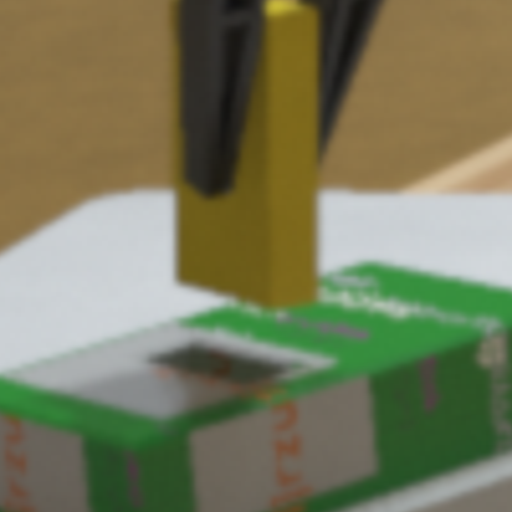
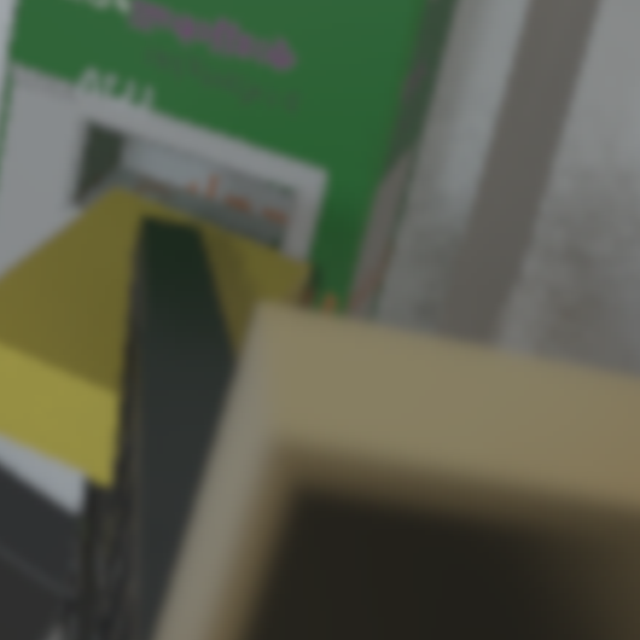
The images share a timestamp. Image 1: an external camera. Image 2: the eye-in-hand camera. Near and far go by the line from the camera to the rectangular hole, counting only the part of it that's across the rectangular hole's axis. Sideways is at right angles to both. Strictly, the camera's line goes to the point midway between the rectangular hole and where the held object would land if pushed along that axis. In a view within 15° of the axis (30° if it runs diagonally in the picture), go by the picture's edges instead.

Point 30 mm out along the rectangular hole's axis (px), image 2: (37, 335)
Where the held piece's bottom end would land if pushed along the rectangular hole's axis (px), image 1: (252, 367)
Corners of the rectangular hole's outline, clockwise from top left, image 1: (133, 356), (191, 338), (304, 364), (245, 383)
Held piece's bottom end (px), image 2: (201, 260)
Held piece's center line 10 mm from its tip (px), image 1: (245, 211)
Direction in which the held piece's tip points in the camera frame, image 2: [0.37, -0.30, 0.88]

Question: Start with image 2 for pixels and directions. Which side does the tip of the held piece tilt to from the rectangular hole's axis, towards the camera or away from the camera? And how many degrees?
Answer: 5 degrees away

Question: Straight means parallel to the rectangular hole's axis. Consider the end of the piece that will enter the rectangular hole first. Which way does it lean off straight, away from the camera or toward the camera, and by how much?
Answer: Away from the camera, 5°
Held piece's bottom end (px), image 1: (245, 293)
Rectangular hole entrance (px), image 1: (218, 360)
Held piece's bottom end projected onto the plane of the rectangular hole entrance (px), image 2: (238, 222)
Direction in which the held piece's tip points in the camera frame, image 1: [0.04, 0.98, 0.21]
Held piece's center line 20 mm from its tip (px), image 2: (118, 339)
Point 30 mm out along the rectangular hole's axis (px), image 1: (195, 120)
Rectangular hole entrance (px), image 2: (177, 202)
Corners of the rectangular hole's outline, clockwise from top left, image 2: (84, 122), (291, 195), (270, 283), (68, 210)

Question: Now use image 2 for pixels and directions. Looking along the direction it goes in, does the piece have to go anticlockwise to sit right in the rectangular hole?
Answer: Yes

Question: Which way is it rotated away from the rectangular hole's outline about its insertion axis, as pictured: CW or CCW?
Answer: CW

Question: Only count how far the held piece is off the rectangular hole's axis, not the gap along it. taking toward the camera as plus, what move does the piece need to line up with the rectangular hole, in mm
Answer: -3 mm

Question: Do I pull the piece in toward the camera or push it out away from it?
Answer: Push it out away from the camera, 3 mm.
